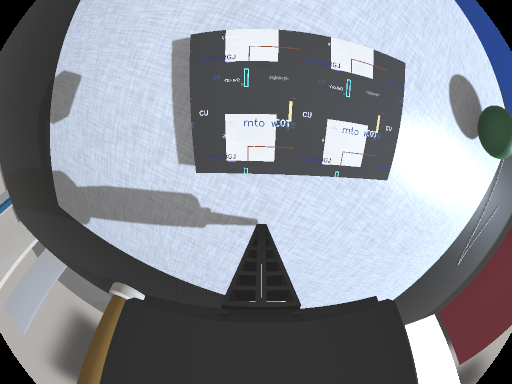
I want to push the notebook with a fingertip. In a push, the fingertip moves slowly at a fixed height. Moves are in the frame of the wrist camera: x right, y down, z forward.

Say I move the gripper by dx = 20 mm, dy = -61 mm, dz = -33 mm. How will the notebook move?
It slides along with almost no turn.

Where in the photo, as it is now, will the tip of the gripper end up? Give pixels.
(296, 134)

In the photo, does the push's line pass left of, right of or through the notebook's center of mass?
Through it
